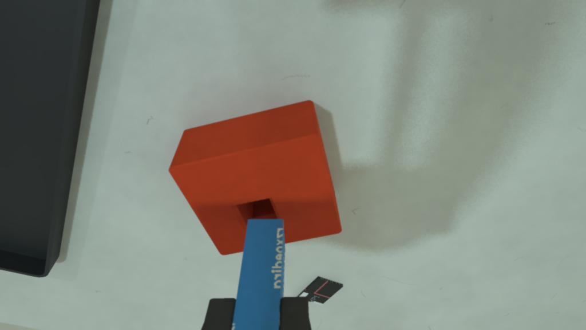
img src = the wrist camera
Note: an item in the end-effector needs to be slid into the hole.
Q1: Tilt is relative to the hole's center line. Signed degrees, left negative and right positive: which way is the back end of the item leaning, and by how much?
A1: -3°
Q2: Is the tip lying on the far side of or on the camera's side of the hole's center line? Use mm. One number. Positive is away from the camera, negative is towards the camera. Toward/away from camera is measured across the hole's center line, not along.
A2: -5.2
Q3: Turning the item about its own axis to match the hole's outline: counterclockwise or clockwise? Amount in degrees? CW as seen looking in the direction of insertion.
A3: 13° counterclockwise
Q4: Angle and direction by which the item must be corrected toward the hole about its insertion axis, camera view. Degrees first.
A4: 13° counterclockwise
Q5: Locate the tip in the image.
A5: (267, 233)
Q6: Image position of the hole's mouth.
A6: (259, 219)
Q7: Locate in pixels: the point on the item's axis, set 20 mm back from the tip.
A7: (264, 269)
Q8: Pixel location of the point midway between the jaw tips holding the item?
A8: (260, 315)
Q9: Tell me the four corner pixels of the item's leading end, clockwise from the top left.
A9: (249, 219), (282, 218), (284, 247), (254, 247)
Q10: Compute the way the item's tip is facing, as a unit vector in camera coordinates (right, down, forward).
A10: [0.00, -0.63, 0.78]
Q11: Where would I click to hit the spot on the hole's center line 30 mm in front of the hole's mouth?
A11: (256, 269)
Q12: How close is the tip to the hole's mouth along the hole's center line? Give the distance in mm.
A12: 13.8 mm
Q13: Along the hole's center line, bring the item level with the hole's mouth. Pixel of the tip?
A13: (268, 213)
